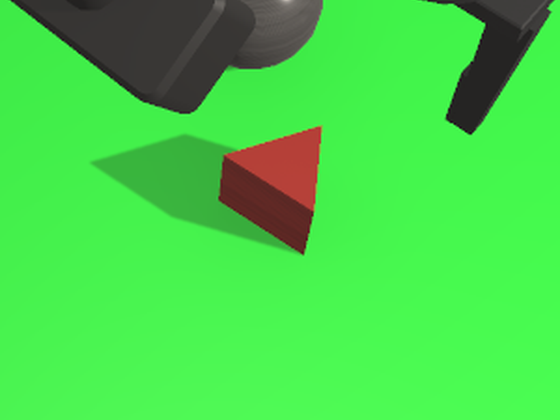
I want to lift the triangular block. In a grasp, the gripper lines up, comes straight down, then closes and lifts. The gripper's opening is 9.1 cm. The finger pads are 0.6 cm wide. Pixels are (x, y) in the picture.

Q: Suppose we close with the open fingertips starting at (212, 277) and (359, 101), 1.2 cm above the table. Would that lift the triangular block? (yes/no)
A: yes
